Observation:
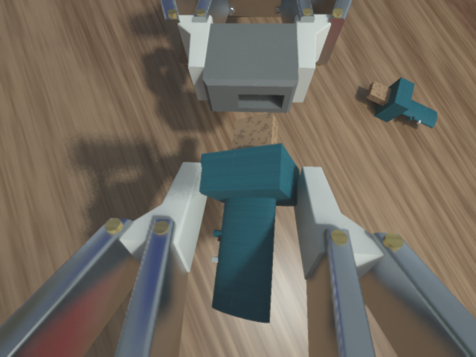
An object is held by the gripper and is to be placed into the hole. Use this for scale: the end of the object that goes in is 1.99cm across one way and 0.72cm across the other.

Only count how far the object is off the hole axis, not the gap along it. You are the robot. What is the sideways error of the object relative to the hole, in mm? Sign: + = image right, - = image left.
-1.8 mm
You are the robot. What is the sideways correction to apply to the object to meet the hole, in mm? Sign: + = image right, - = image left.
+1.8 mm
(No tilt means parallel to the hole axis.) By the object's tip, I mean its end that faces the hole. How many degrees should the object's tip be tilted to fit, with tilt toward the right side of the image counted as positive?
-3°
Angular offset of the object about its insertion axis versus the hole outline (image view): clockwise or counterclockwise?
counterclockwise
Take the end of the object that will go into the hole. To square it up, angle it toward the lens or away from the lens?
Away from the lens
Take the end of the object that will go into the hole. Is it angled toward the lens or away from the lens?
Toward the lens
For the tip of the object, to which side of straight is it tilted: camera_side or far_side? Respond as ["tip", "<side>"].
["tip", "camera_side"]
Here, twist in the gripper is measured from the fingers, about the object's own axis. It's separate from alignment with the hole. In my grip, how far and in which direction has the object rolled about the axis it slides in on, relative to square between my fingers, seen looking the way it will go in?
26° counterclockwise
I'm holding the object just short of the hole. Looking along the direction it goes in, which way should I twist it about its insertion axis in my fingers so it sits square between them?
Clockwise
